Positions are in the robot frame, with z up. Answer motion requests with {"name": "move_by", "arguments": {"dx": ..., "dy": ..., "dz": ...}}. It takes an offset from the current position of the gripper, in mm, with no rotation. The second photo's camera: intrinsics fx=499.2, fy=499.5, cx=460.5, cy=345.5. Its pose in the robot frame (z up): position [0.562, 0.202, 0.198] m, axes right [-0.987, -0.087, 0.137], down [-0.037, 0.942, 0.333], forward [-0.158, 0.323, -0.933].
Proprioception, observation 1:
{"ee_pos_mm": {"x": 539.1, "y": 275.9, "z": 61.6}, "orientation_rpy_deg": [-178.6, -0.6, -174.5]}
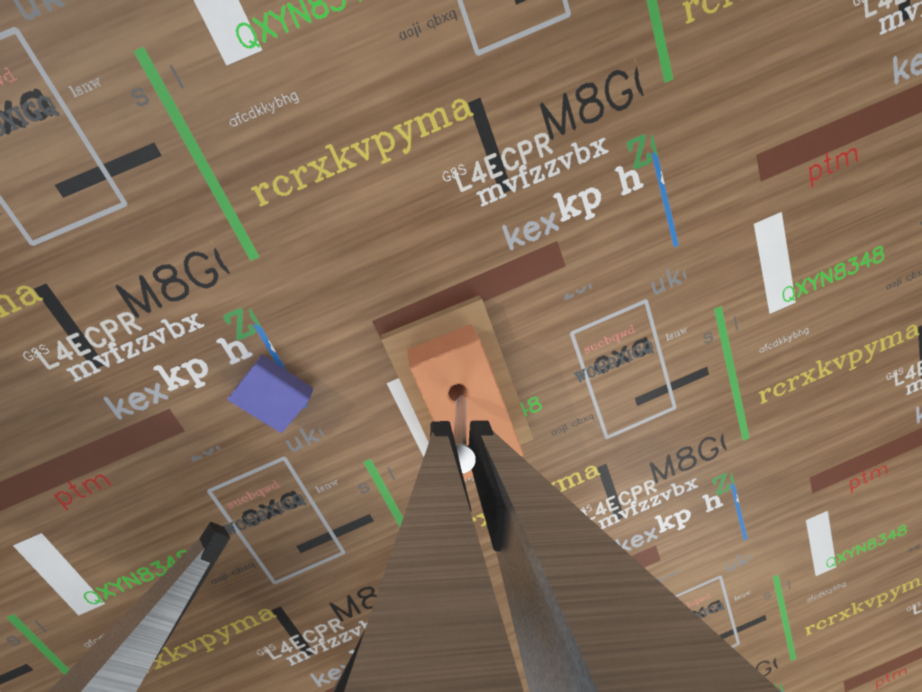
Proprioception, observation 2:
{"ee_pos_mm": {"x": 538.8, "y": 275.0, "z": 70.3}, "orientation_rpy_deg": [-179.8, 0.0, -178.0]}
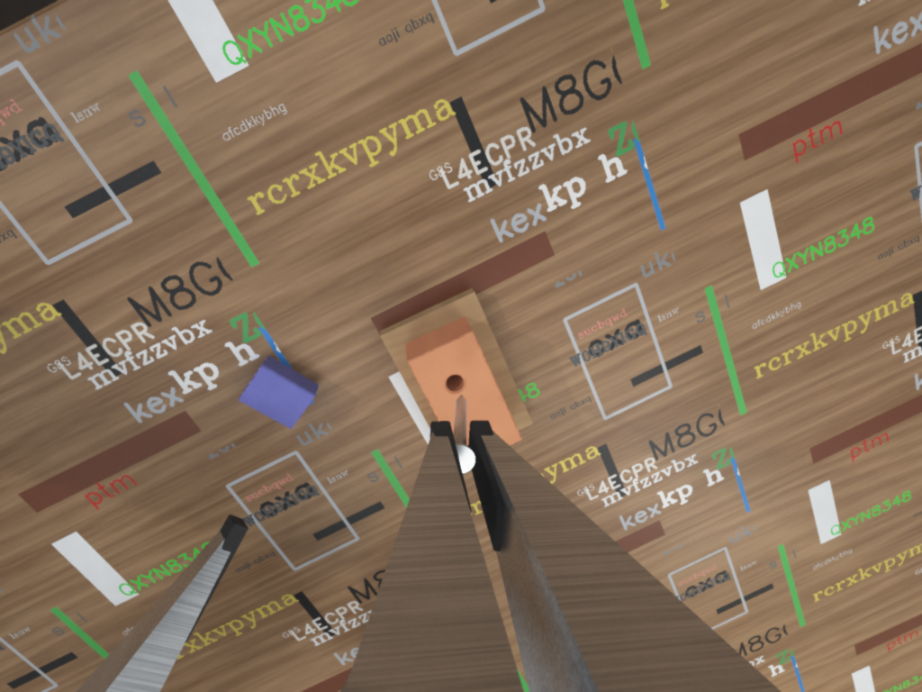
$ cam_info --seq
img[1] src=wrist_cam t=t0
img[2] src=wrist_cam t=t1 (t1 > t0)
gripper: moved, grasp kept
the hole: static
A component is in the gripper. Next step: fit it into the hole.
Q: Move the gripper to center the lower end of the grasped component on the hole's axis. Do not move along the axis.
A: {"name": "move_by", "arguments": {"dx": 1.0, "dy": 0.1, "dz": 0.0}}

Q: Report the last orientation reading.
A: [-179.8, 0.0, -178.0]

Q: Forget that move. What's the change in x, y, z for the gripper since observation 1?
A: {"x": -0.3, "y": -0.9, "z": 8.7}

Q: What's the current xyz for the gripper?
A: {"x": 538.8, "y": 275.0, "z": 70.3}
